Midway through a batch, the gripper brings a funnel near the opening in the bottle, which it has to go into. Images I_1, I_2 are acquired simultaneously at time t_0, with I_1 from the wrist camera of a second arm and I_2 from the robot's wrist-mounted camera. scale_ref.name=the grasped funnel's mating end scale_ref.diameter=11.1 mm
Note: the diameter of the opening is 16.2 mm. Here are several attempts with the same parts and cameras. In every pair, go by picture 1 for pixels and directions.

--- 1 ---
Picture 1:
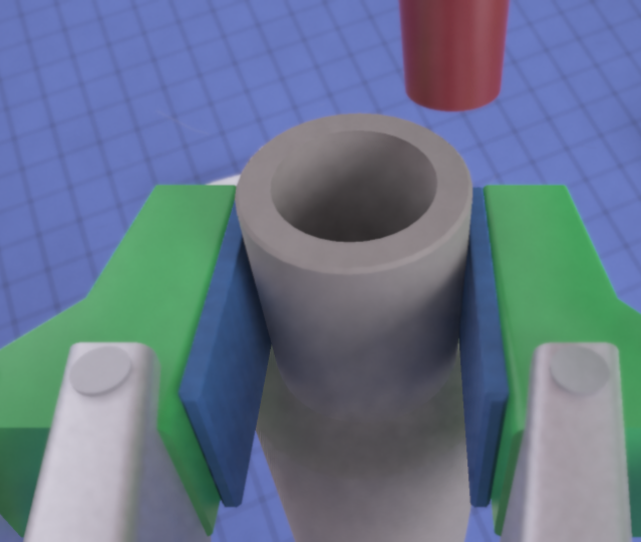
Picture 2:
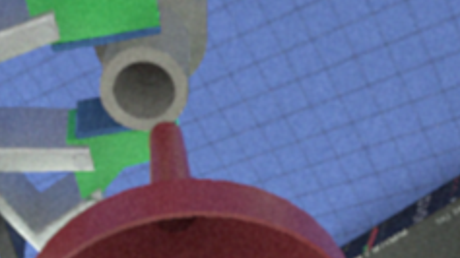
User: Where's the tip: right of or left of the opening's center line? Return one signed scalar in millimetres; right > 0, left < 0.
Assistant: 9
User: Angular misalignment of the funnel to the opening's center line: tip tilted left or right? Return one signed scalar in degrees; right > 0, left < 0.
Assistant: 2
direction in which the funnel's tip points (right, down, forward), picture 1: [0.03, 0.72, 0.69]
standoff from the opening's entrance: 8 mm

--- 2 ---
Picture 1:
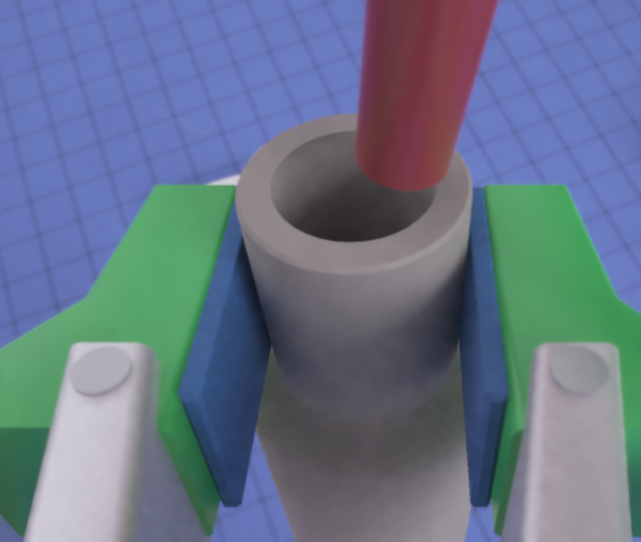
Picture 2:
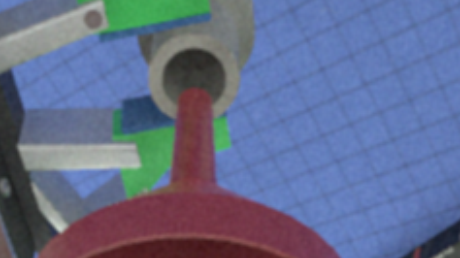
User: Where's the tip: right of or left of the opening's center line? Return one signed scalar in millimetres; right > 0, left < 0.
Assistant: 5
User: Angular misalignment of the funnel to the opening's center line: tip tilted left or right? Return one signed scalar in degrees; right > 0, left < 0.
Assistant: -8
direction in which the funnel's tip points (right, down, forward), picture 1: [-0.15, 0.63, 0.76]
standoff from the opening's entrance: 3 mm

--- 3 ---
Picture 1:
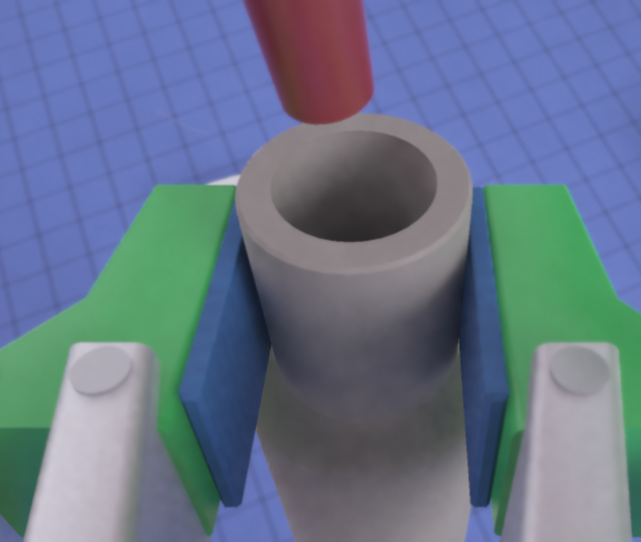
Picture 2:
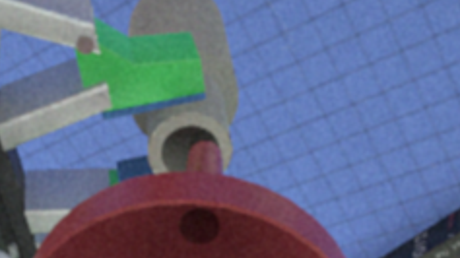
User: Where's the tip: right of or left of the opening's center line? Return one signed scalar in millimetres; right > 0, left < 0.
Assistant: -2
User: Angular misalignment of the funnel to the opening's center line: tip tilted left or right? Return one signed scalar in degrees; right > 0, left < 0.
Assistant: 6
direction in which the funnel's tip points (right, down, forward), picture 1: [0.10, 0.58, 0.81]
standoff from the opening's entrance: 8 mm

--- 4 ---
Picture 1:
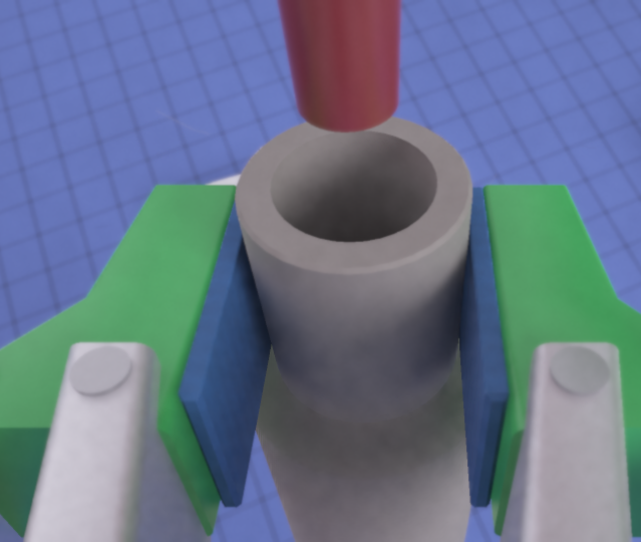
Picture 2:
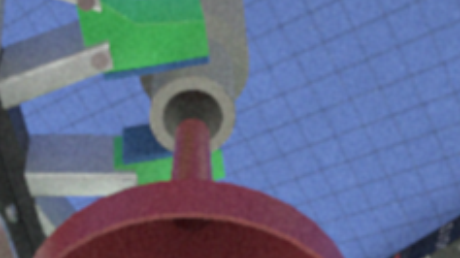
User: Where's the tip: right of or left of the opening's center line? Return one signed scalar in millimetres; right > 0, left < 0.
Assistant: 0
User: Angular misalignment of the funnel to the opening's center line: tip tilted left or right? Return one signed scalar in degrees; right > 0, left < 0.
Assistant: 0
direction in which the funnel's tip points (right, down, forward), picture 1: [0.00, 0.66, 0.75]
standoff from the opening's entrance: 9 mm

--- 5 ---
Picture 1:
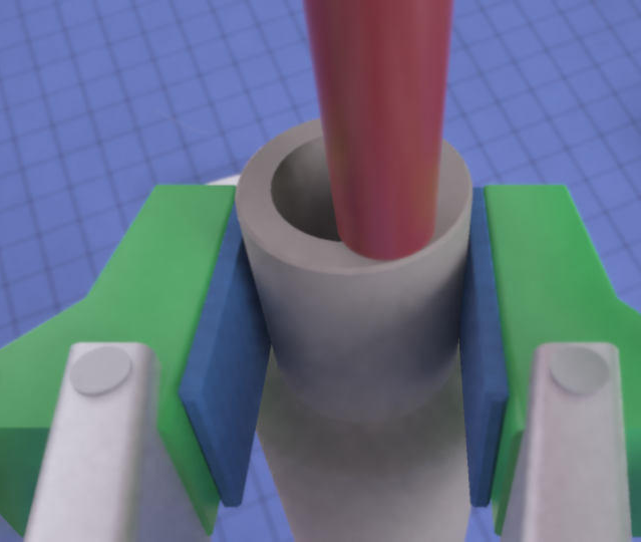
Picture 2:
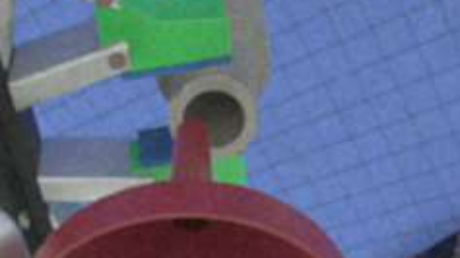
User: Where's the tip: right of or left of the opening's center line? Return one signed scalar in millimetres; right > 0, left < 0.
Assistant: 3
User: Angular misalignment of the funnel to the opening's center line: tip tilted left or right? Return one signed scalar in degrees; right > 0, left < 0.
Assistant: 0
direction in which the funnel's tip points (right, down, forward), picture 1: [0.00, 0.66, 0.75]
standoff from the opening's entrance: 0 mm

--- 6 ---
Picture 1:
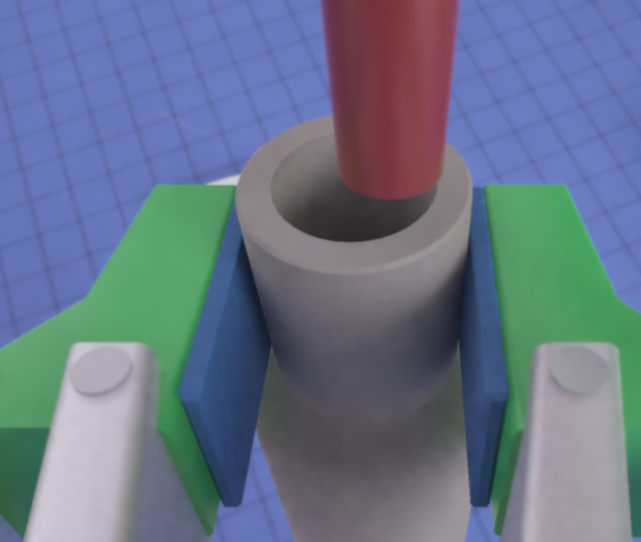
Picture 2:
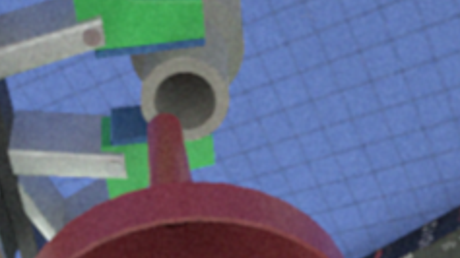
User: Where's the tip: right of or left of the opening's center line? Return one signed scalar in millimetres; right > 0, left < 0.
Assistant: 3
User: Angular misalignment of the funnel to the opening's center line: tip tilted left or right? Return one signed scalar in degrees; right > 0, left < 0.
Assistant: -1
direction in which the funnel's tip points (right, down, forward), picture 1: [-0.02, 0.72, 0.69]
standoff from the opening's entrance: 7 mm
